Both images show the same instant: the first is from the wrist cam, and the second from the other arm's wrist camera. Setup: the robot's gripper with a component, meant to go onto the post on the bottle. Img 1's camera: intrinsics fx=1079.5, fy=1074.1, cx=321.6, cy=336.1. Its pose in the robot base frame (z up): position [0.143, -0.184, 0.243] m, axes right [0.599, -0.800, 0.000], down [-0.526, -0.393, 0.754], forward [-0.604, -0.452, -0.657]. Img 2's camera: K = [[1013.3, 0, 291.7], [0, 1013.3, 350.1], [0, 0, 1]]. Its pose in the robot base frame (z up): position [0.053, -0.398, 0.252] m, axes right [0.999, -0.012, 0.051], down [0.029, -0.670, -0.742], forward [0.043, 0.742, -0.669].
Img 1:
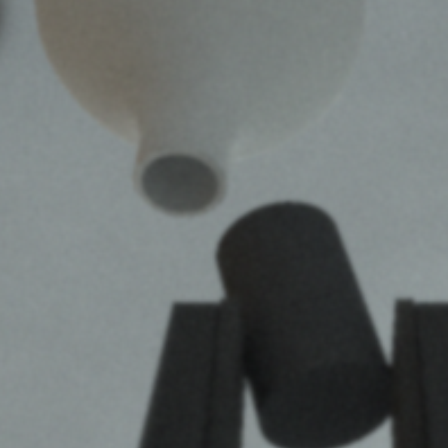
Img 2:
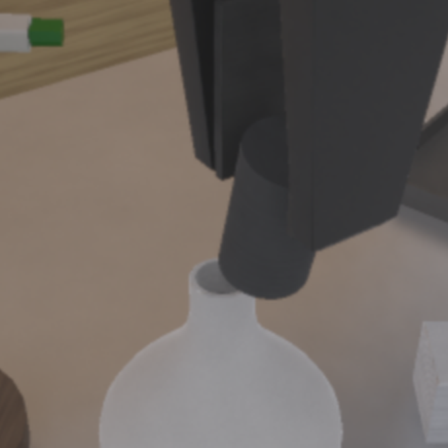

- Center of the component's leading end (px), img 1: (277,247)
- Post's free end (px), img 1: (180,184)
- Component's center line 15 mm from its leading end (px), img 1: (302,325)
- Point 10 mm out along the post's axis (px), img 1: (174,230)
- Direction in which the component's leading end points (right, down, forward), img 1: [-0.24, -0.74, 0.63]
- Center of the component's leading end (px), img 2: (263,264)
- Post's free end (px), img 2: (222,276)
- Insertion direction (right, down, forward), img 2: [-0.05, 0.74, 0.67]
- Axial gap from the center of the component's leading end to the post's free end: 12.9 mm
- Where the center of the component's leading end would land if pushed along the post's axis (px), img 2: (261,315)
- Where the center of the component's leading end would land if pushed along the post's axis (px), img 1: (280,187)
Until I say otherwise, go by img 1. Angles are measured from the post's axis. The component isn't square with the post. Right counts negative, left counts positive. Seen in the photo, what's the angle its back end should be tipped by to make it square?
14°
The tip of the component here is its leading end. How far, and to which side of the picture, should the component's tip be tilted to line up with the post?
14° to the right
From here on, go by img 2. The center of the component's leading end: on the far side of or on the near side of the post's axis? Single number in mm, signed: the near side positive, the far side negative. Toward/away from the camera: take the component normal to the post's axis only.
12.2
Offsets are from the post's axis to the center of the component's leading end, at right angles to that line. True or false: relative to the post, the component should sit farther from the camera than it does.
True
